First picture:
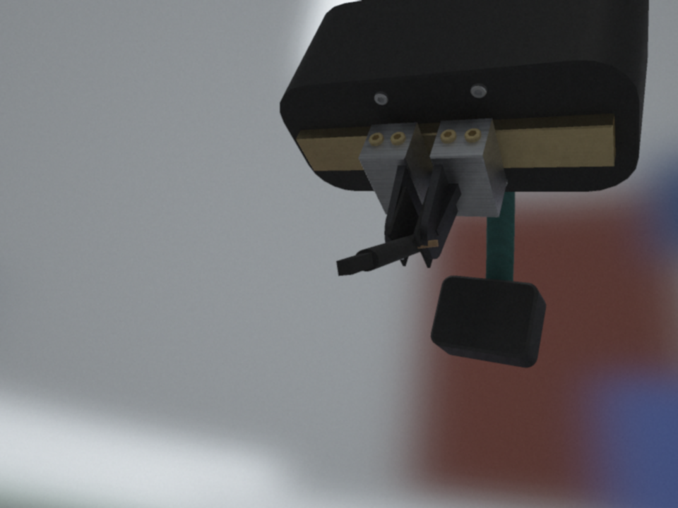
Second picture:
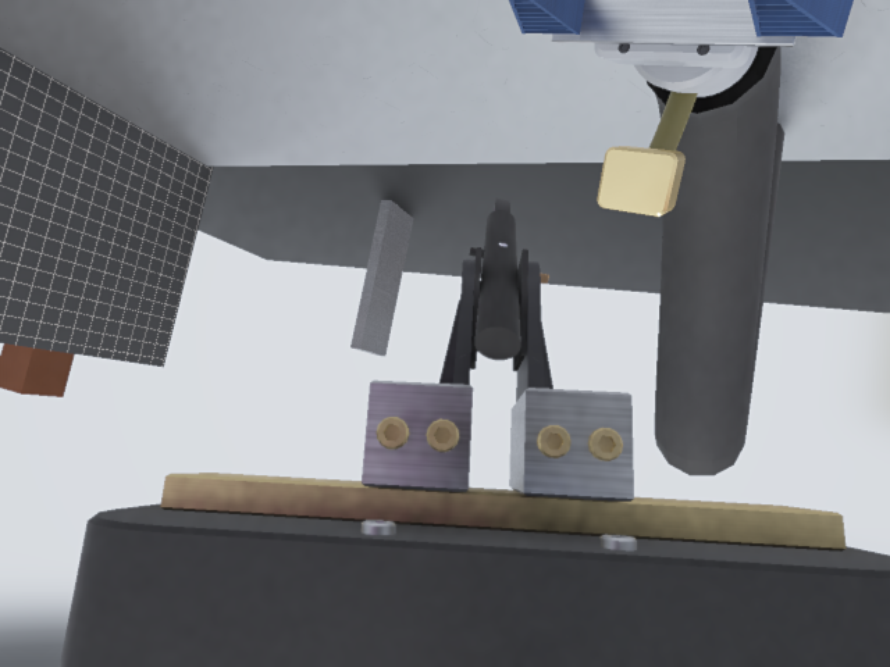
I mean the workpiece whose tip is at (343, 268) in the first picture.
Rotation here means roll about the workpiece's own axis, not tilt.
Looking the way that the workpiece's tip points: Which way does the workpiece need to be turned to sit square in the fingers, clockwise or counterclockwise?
counterclockwise

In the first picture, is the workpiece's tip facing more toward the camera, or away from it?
toward
